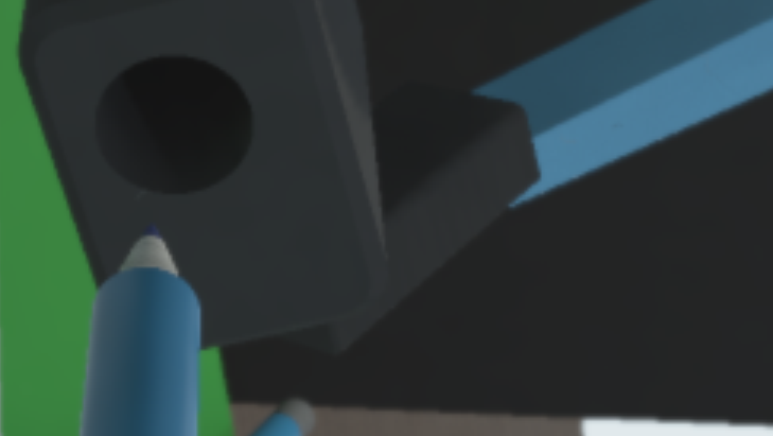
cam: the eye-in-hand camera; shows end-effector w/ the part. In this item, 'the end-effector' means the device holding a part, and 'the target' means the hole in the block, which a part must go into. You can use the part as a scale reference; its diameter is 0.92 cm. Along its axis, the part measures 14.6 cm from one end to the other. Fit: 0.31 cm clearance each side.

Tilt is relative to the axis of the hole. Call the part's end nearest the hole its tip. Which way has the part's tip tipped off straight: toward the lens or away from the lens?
Away from the lens, by 3°.
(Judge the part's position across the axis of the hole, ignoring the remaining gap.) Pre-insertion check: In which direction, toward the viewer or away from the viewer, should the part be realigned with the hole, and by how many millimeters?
Toward the viewer, 0.7 mm
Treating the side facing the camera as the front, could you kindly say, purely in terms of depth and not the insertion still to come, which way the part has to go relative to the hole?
Toward the front
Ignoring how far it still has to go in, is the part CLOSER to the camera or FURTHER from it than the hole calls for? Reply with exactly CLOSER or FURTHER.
FURTHER
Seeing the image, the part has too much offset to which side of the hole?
The left
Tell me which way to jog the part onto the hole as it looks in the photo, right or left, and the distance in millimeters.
Right, 1.7 millimeters
